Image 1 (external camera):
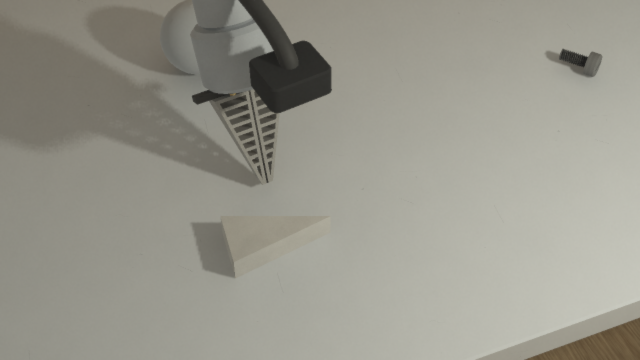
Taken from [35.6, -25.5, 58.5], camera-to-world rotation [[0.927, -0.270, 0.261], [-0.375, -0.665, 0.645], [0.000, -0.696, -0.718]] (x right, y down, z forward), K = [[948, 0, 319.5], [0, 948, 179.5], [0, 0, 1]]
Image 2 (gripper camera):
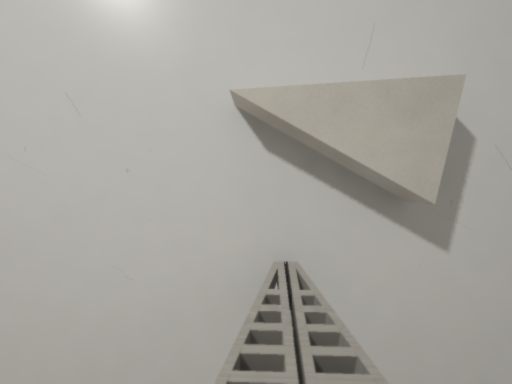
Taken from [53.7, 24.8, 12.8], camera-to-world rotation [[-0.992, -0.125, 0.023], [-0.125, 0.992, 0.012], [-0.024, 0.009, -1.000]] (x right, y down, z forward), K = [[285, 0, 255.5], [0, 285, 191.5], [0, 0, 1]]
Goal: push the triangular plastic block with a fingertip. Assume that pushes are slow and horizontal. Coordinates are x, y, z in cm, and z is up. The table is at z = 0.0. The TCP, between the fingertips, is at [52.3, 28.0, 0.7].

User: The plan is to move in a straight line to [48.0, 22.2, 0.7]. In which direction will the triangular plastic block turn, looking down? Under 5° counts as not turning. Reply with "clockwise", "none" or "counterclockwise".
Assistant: counterclockwise
